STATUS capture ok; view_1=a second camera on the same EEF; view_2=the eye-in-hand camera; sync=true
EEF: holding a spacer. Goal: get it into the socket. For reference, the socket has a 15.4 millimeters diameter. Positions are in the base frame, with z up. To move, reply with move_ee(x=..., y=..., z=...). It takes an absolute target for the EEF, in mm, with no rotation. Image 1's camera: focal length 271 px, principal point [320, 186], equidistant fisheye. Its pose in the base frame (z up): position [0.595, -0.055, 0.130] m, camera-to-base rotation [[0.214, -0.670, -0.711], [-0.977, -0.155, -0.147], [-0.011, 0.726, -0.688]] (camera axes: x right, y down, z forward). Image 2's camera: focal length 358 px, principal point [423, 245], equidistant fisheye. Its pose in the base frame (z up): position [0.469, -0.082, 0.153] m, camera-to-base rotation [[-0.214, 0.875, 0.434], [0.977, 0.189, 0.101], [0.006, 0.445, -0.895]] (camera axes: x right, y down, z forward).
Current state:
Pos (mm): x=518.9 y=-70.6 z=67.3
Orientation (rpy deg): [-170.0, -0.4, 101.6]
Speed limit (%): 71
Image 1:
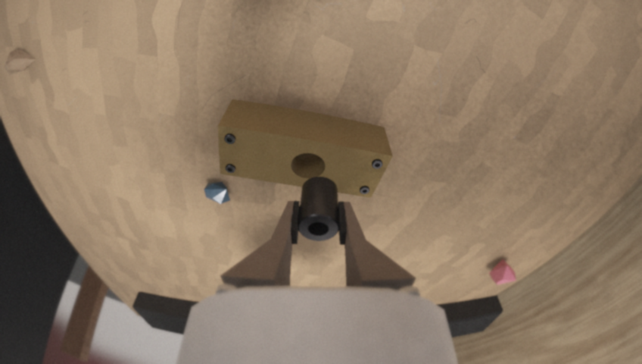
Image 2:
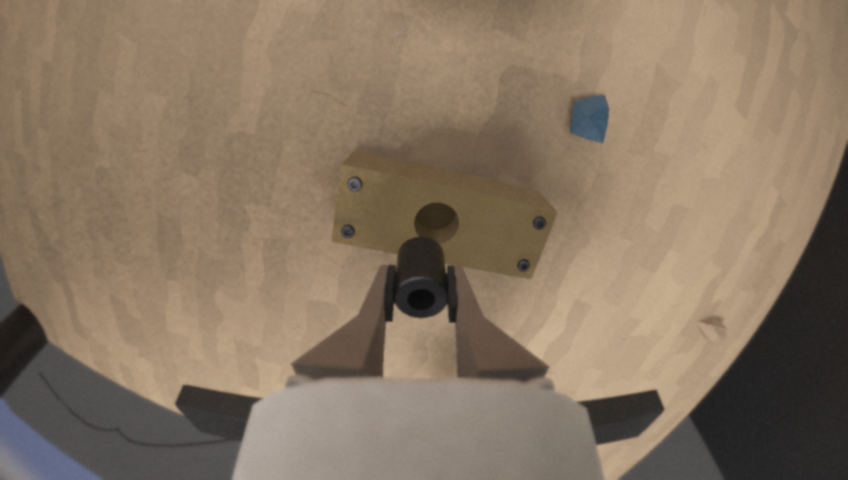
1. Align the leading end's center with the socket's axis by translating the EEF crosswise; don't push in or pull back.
move_ee(x=514.5, y=-66.0, z=67.3)
